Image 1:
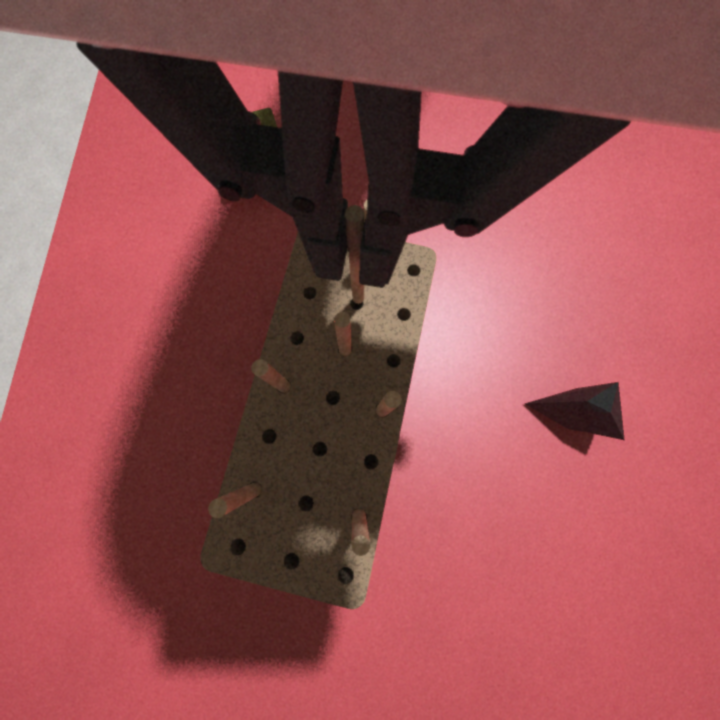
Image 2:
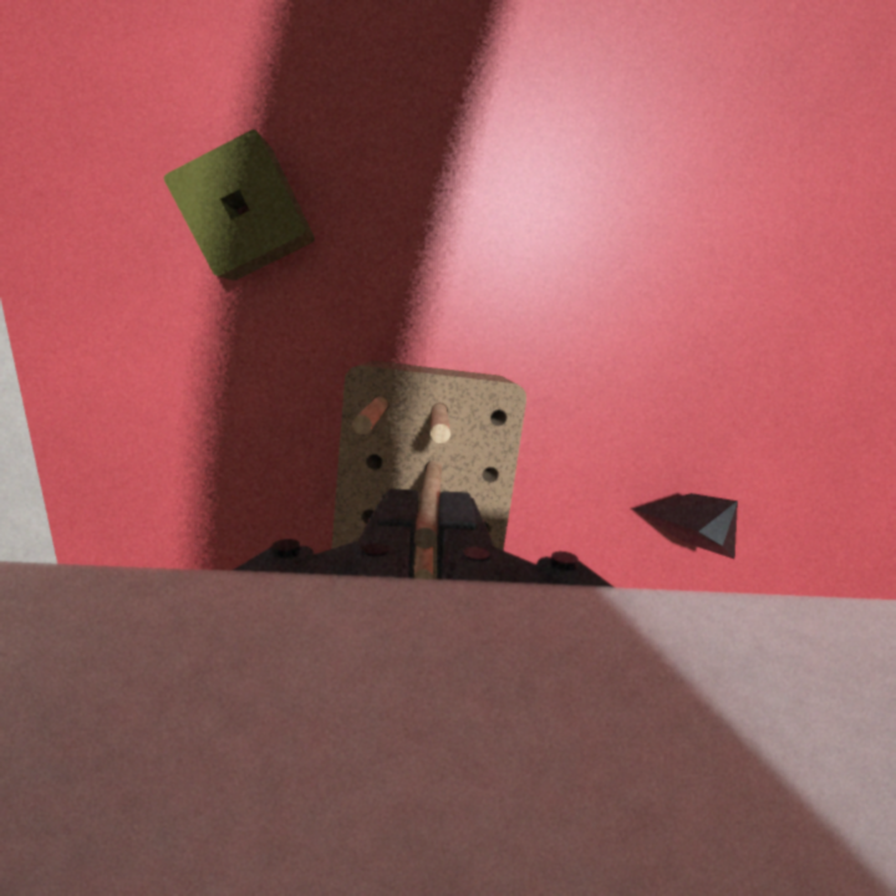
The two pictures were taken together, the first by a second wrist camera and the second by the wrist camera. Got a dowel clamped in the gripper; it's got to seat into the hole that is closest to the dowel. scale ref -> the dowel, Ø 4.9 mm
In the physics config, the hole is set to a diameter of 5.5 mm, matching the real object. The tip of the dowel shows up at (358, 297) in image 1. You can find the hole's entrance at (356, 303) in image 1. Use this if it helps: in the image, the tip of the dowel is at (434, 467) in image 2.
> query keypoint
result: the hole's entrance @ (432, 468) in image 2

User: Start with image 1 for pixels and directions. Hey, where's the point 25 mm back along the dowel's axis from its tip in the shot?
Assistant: (357, 270)

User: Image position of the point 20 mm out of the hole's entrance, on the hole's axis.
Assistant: (357, 283)

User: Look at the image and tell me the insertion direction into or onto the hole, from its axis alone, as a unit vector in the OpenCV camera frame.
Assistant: [0.00, 0.22, 0.97]

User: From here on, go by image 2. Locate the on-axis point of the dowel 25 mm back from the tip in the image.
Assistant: (431, 490)

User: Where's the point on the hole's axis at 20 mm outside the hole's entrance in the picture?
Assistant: (432, 486)

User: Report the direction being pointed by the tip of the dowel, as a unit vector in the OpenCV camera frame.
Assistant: [0.02, -0.20, 0.98]

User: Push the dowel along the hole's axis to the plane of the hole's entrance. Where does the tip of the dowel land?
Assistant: (434, 464)

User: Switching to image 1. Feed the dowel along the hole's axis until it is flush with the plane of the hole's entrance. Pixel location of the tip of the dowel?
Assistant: (358, 300)

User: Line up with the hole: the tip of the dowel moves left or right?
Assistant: Left

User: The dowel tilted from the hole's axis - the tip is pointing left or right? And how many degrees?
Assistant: Right, 2°

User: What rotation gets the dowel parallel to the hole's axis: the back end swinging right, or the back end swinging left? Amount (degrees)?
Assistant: Right, 2°

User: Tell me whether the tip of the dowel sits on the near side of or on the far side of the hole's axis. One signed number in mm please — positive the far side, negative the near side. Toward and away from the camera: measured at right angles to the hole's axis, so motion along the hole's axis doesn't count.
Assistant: 1.3

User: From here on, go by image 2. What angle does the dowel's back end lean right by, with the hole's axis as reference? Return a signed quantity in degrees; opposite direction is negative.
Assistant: -2

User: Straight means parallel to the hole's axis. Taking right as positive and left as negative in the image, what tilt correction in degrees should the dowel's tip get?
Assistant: -2°

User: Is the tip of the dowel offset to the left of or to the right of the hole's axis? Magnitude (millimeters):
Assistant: Right, 0.6 mm

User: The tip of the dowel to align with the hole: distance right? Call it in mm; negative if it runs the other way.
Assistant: -0.6
